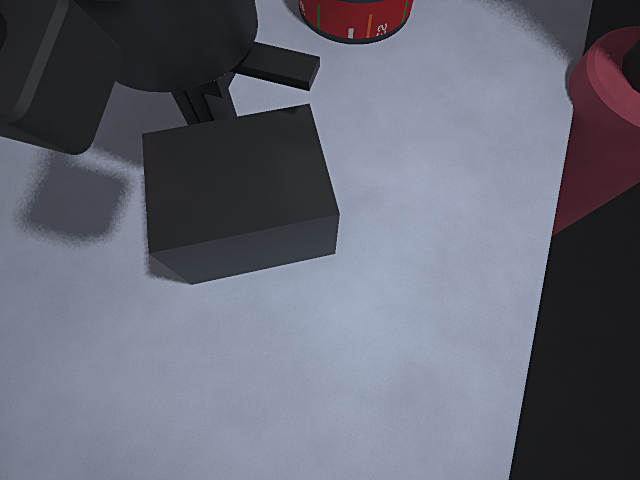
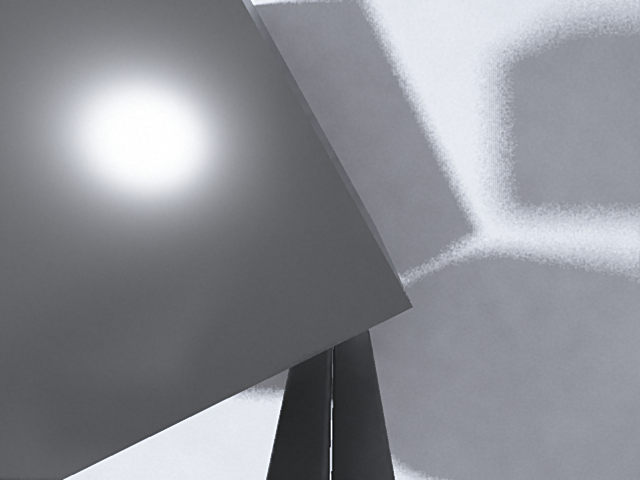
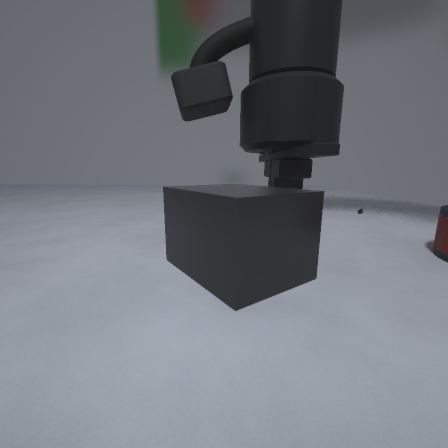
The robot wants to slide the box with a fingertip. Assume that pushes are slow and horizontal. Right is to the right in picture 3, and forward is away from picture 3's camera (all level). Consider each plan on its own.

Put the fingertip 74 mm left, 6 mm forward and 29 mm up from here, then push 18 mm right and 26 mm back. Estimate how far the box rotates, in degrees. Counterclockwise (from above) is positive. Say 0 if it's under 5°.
0

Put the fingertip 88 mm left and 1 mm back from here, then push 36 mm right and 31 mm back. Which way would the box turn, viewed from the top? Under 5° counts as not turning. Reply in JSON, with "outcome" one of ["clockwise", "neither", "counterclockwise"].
{"outcome": "neither"}

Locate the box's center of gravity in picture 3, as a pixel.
[235, 229]

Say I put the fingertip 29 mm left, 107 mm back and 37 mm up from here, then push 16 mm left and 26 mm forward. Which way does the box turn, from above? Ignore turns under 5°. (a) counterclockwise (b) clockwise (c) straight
b

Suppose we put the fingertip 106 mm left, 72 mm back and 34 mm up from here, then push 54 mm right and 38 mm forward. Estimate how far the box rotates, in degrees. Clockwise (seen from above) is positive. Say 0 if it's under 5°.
31

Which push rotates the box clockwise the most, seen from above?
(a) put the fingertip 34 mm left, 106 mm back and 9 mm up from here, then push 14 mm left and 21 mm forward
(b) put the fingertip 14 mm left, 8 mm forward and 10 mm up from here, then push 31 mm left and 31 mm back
(a)

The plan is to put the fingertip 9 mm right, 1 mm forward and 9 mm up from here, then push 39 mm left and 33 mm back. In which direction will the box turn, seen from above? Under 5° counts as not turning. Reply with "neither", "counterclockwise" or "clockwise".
neither

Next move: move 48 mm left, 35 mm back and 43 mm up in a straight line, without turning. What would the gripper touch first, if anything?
The box

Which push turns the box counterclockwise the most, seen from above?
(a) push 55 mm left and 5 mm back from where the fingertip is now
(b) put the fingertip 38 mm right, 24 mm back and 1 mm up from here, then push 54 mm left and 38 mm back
(a)

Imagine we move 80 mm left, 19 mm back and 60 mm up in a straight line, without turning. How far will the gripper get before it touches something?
About 18 mm
